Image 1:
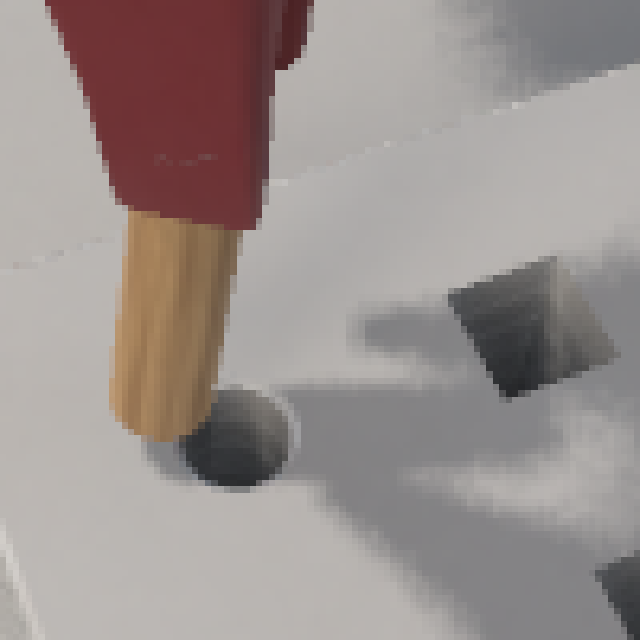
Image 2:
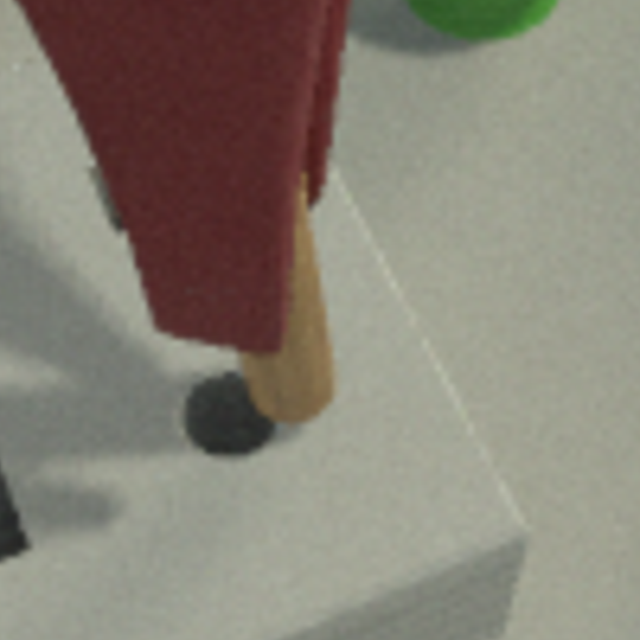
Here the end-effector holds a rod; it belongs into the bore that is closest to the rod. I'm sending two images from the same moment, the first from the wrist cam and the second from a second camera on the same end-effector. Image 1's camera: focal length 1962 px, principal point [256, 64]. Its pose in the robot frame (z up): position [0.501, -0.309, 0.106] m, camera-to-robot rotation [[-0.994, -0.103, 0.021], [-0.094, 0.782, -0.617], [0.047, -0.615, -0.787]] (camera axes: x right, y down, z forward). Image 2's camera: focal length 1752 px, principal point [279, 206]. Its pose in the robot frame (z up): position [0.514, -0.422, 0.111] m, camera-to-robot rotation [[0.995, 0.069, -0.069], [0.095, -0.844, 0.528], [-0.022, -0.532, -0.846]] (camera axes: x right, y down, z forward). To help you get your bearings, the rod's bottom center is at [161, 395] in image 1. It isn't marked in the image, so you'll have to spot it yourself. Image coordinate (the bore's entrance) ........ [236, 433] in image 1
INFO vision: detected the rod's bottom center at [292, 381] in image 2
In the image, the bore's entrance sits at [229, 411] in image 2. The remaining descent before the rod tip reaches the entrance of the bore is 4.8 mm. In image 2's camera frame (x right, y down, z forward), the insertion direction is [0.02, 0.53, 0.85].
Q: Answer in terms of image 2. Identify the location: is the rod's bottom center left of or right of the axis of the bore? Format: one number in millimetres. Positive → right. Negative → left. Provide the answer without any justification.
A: 4.8
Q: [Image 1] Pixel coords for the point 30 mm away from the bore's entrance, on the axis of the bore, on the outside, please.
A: [258, 158]
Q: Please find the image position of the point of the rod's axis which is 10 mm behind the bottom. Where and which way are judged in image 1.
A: [174, 296]
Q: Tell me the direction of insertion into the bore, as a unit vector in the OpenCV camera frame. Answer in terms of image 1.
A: [-0.05, 0.62, 0.79]
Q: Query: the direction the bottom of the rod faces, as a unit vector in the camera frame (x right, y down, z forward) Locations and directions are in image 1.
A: [-0.11, 0.69, 0.72]
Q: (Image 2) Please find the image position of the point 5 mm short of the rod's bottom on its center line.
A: [286, 356]
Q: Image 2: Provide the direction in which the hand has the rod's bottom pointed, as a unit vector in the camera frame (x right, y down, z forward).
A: [0.09, 0.44, 0.89]
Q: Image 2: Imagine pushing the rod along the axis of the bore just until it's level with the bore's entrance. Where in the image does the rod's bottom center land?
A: [293, 410]
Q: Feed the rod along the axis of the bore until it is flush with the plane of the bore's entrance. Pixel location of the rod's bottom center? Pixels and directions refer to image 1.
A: [160, 432]
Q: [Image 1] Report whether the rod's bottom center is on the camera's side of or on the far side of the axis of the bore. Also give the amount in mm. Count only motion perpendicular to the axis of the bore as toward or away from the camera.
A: Camera's side, 0.2 mm
